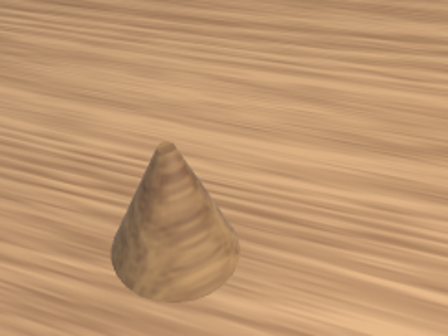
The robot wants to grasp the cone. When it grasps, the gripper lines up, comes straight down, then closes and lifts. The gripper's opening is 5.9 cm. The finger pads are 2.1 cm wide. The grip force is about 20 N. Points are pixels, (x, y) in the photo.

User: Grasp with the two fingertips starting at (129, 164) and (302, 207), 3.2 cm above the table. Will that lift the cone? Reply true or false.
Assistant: true
